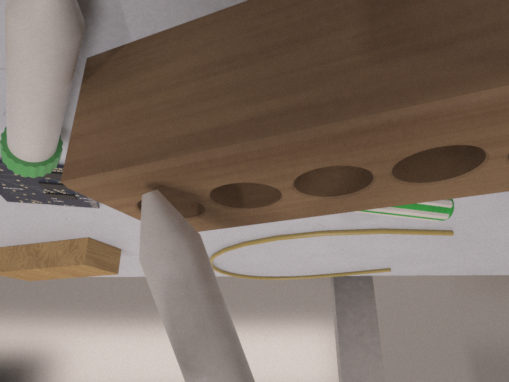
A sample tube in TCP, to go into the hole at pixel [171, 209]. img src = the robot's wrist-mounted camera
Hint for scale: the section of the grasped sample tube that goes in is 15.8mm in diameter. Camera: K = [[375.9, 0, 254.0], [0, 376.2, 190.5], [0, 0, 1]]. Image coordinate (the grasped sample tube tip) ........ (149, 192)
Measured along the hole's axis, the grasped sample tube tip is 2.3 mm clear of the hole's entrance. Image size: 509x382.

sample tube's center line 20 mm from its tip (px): (178, 268)
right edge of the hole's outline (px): (204, 212)
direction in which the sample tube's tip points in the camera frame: [-0.35, -0.94, -0.02]
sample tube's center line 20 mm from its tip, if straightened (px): (140, 274)
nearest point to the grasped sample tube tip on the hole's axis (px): (170, 217)
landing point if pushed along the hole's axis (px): (150, 183)
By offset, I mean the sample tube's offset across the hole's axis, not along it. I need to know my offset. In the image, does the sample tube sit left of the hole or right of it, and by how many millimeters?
Left of it, 6.1 mm
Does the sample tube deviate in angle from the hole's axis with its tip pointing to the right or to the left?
left
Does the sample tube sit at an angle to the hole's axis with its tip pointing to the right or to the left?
left
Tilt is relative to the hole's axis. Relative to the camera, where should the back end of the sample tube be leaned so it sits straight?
Toward the camera
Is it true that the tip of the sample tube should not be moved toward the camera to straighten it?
Yes
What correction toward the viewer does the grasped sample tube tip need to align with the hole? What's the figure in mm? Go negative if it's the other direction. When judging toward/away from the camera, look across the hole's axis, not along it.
-18.1
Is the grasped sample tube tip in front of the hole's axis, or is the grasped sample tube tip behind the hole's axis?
in front
